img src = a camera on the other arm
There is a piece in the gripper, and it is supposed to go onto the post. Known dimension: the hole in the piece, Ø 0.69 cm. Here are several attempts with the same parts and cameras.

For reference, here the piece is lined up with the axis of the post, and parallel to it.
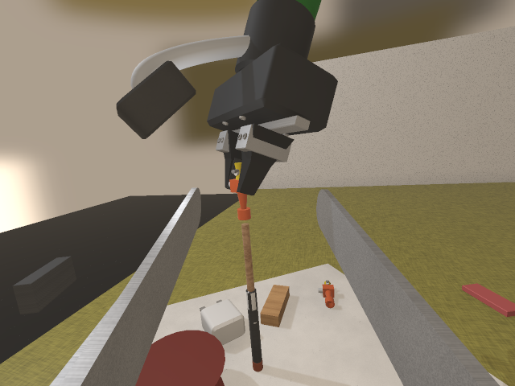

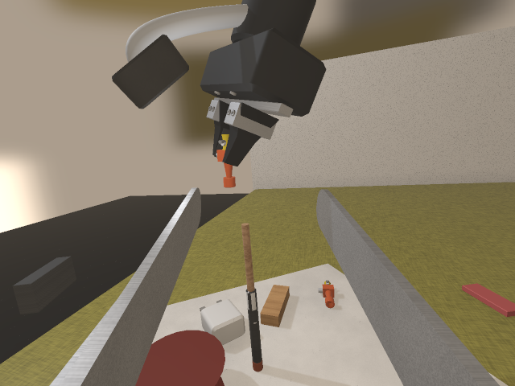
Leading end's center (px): (229, 186)
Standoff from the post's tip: 29.1 mm

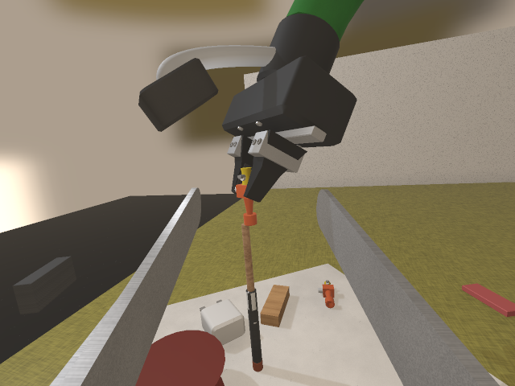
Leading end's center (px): (250, 223)
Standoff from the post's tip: 0.5 mm

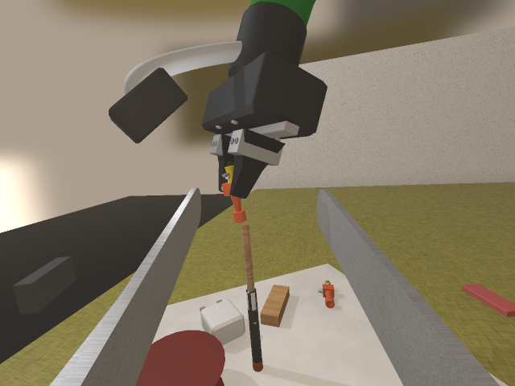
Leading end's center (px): (240, 220)
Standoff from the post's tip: 2.8 mm

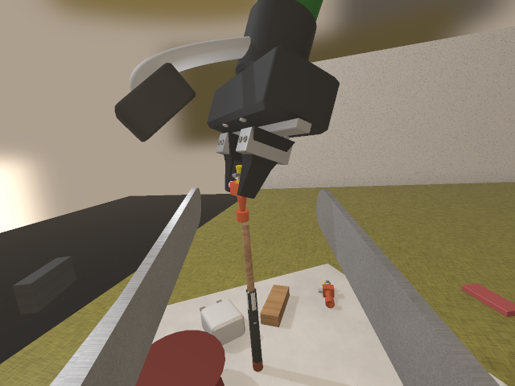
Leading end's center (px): (242, 219)
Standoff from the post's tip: 3.4 mm

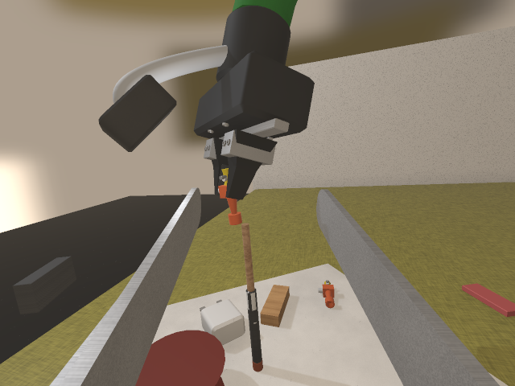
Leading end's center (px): (236, 223)
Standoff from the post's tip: 1.0 mm

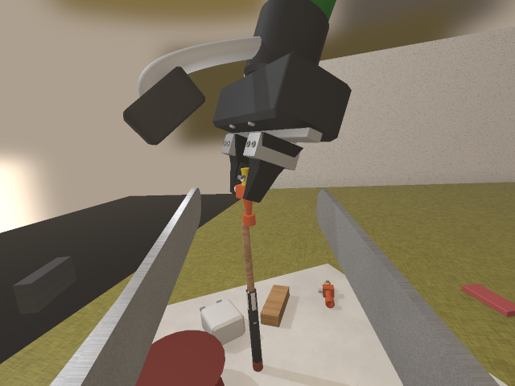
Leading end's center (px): (249, 224)
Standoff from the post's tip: 0.4 mm

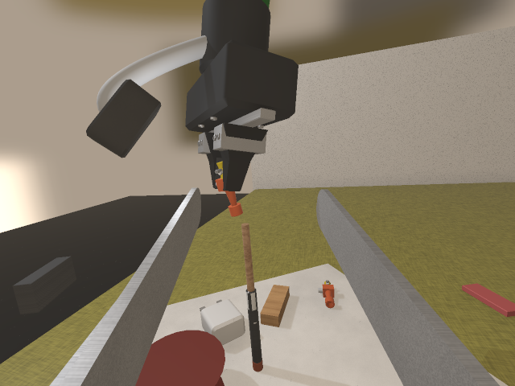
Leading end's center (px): (237, 214)
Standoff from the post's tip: 7.3 mm
